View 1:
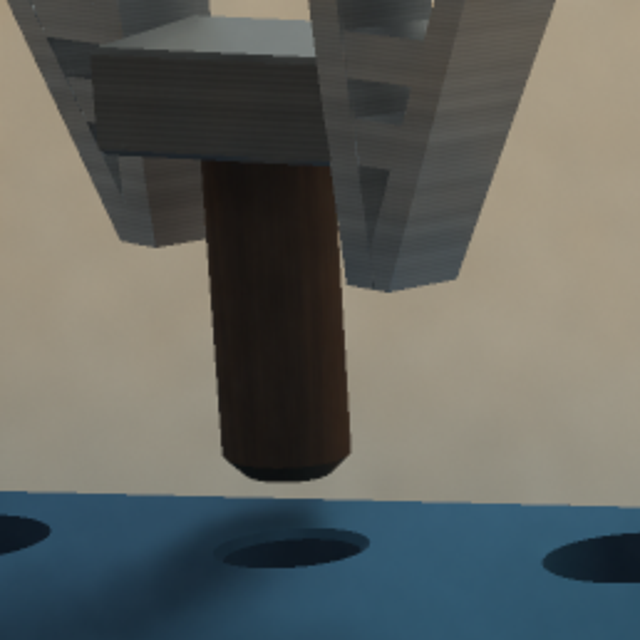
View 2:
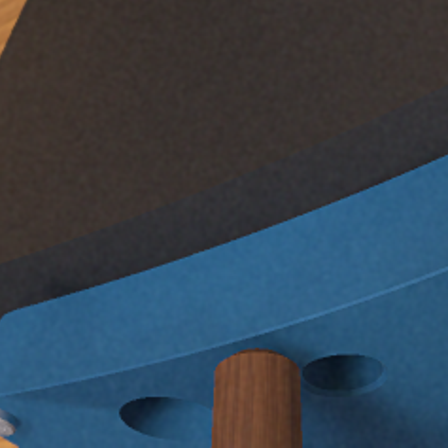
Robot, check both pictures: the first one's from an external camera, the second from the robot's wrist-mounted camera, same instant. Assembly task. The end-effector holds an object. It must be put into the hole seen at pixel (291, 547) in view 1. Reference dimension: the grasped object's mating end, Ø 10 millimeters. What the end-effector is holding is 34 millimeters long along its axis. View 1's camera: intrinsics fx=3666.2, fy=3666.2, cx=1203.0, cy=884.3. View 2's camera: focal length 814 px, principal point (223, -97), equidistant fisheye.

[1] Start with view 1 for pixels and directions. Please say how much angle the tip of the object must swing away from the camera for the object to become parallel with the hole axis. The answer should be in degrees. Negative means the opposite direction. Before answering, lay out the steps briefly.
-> Tip at (288, 471)
30 mm back along its center line: (262, 92)
If it were straight, that would be at (249, 91)
The difference has a component of 1.0 px nearer to the camera
At about 1.83 px/mm, that's 1.0 / 1.83 = 0.5 mm
Its back end leans asin(0.5 / 30) = 1° that way, so its tip points further from the camera
Answer: -1
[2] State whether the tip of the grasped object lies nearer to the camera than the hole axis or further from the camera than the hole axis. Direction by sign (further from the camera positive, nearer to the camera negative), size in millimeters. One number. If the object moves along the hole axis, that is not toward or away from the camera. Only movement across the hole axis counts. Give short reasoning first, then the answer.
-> View 1: tip at (288, 471), hole at (291, 547)
View 2: tip at (257, 362), hole at (342, 376)
Let g be the gap along the axis, d the offset away from view 1's camera, and s the offset to the right in view 1
s ≈ 0.3 mm
In view 1 it looks 6.0 mm out along the axis: 0.97 g + 0.25 d = 6.0
In view 2 it looks -10.1 mm across the axis (right is positive): -0.76 d + 0.65 s = -10.1
Solving: g = 2.7 mm, d = 13.5 mm
Answer: 13.5
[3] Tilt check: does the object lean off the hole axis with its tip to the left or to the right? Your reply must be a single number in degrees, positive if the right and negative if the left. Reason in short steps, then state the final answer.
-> Tip at (288, 471)
30 mm back along its center line: (262, 92)
If it were straight, that would be at (249, 91)
The difference has a component of 13.5 px to the right
At about 13.36 px/mm, that's 13.5 / 13.36 = 1.0 mm
Its back end leans asin(1.0 / 30) = 2° that way, so its tip points to the left
Answer: -2
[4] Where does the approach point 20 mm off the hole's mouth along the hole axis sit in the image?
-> (265, 288)
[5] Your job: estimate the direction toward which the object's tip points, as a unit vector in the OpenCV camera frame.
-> [-0.02, 0.93, 0.36]
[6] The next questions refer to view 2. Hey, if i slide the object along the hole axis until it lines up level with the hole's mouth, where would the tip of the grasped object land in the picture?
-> (258, 344)
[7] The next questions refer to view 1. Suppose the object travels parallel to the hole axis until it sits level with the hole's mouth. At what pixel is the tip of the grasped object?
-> (291, 504)
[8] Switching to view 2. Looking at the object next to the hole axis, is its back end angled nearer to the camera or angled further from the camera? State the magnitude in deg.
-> Nearer, 1°
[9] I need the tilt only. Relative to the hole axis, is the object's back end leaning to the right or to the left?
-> Right
